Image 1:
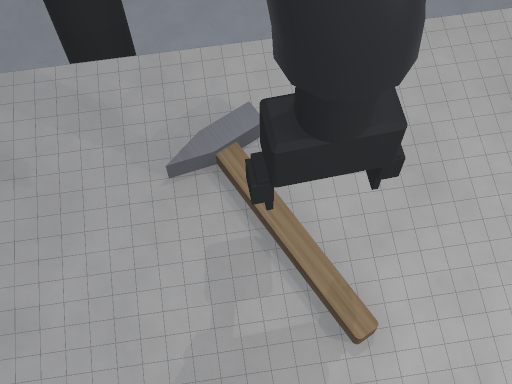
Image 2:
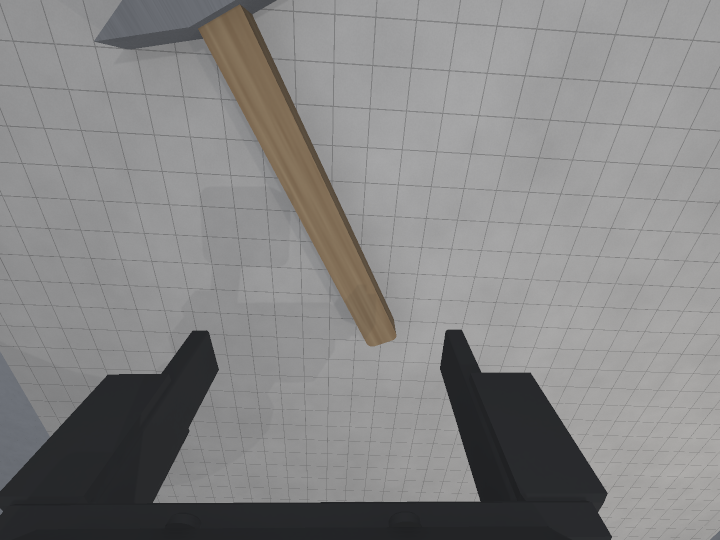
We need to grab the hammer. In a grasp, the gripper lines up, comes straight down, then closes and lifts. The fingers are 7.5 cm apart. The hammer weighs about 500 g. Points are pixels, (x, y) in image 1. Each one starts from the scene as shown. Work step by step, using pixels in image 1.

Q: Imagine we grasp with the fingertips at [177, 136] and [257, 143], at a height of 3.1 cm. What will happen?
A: Way in: clear.
Between the pads: nothing. They close 0.4 cm short of it.
Answer: The fingers miss it, and close on air.

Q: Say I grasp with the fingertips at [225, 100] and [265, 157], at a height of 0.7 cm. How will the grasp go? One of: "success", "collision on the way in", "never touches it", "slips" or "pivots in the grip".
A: Way in: clear.
The fingers overlap it by 1.9 cm from their tips.
Width at the pads: 2.6 cm
Once gripped, the pads press on it head-on.
Weight: about 500 g
Center of mass: [230, 150], 3.1 cm horizontally from the middle of where it's gripped
The pads can hold that.
Answer: success

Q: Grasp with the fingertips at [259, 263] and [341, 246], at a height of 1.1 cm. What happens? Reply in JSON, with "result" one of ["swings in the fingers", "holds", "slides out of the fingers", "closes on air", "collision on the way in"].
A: Way in: clear.
The fingers overlap it by 0.9 cm from their tips.
Width at the pads: 3.1 cm
Once gripped, the pads press on it about 20° from head-on.
Weight: about 500 g
Center of mass: [230, 150], 12.5 cm horizontally from the middle of where it's gripped
That's more twist than the pads can resist.
Answer: {"result": "swings in the fingers"}
